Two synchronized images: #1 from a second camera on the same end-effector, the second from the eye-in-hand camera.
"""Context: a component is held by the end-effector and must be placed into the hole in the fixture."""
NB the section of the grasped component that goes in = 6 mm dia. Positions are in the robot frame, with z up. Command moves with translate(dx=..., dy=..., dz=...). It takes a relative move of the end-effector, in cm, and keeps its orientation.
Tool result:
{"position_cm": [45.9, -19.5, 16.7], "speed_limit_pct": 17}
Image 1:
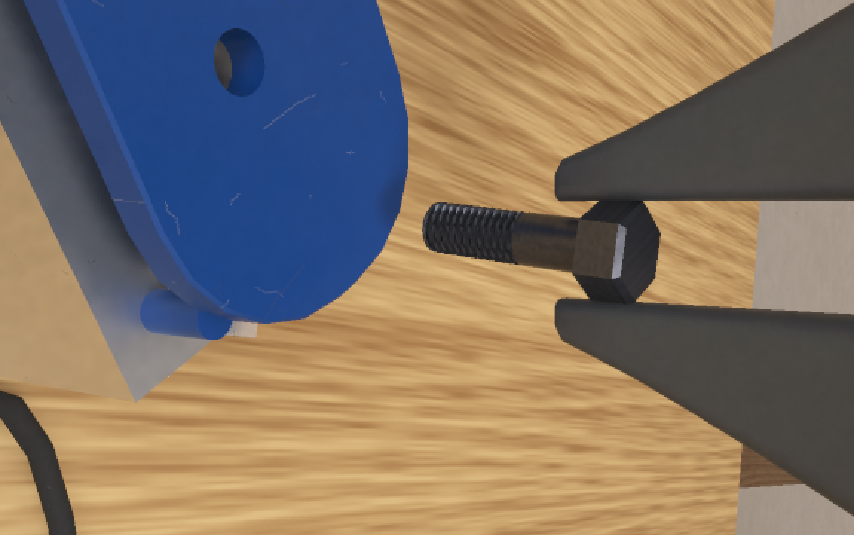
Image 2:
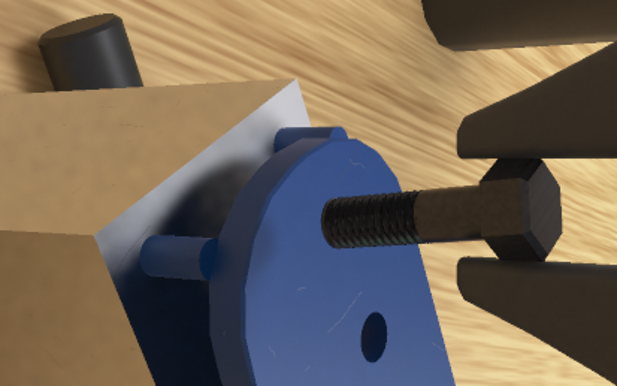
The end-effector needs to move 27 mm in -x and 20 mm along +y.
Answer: translate(dx=-2.7, dy=2.0, dz=0.0)
